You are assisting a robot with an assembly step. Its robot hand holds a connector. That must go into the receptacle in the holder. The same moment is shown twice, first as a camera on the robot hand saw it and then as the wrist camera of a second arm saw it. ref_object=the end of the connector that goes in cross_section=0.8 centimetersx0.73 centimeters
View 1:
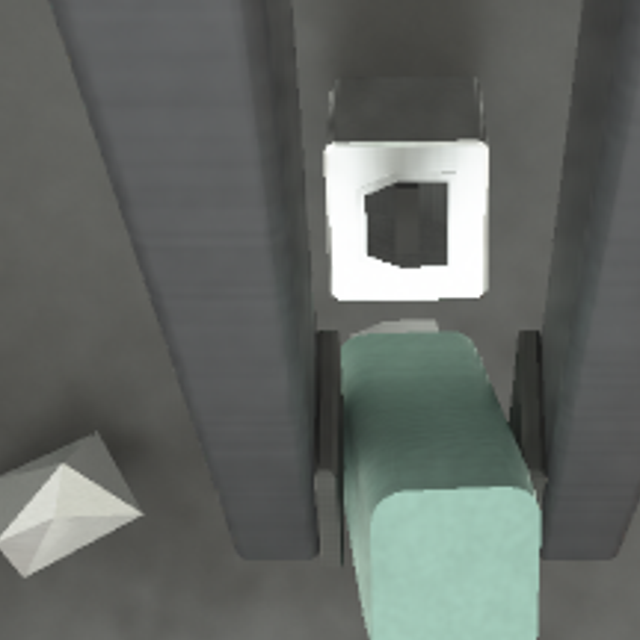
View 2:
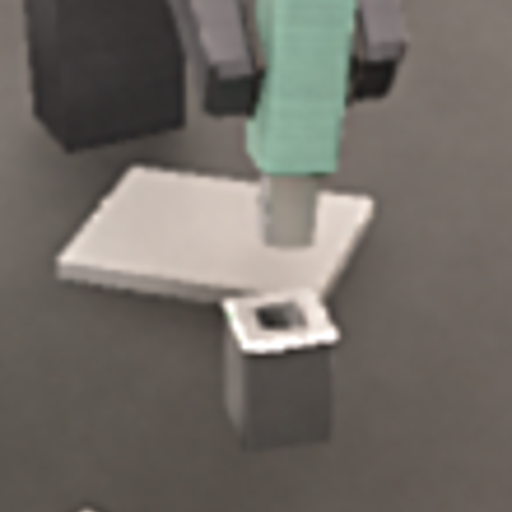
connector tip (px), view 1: (392, 364)
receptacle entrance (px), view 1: (407, 224)
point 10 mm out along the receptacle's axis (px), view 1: (407, 266)
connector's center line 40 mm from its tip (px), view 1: (448, 558)
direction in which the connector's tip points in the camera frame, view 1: [-0.10, -0.45, 0.89]
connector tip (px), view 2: (283, 239)
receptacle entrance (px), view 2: (280, 316)
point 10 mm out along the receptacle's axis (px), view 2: (281, 261)
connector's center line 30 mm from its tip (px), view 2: (302, 36)
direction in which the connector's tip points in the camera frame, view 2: [-0.03, 0.82, 0.57]
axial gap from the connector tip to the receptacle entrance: 17.3 mm
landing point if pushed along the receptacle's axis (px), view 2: (281, 337)
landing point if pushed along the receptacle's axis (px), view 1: (393, 285)
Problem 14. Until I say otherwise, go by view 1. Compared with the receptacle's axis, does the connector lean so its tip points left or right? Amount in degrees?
left, 6 degrees
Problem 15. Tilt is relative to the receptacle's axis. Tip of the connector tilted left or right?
Left
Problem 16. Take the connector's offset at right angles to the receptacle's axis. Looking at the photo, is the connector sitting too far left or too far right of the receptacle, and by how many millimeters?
Too far left, 1.3 mm
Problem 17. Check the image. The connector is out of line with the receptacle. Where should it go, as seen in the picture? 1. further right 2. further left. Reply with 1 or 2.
1
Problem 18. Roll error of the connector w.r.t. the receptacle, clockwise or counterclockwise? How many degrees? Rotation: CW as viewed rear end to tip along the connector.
clockwise, 1 degree
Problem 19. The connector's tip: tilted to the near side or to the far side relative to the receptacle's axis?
far side
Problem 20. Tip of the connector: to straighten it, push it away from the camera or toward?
Toward
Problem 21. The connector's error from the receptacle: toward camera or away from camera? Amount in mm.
Away from camera, 6.1 mm.
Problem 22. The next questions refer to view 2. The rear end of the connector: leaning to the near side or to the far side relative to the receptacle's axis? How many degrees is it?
far side, 8 degrees
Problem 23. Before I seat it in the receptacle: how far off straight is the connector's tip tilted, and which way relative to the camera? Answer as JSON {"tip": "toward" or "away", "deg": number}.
{"tip": "toward", "deg": 8}
